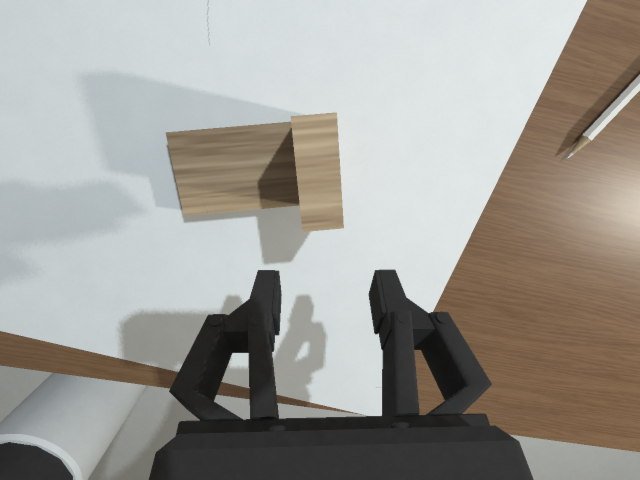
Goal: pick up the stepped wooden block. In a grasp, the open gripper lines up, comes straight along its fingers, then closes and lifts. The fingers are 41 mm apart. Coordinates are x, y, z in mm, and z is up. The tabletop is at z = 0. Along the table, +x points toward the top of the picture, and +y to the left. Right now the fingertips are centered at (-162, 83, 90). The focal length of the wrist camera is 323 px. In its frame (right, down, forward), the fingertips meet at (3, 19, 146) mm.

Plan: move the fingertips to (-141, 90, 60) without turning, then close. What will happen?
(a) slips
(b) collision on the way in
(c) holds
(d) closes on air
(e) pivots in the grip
c

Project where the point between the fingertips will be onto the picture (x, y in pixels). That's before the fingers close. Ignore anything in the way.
(309, 220)
